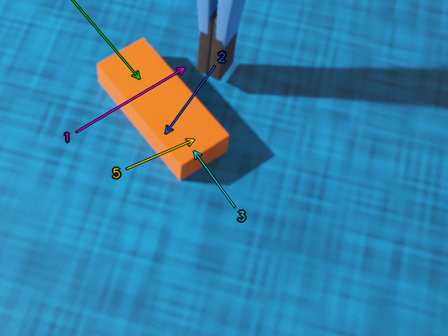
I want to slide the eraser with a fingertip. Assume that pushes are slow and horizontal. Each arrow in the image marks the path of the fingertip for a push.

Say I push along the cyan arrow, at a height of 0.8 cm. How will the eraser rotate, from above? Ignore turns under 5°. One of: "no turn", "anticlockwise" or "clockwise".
no turn
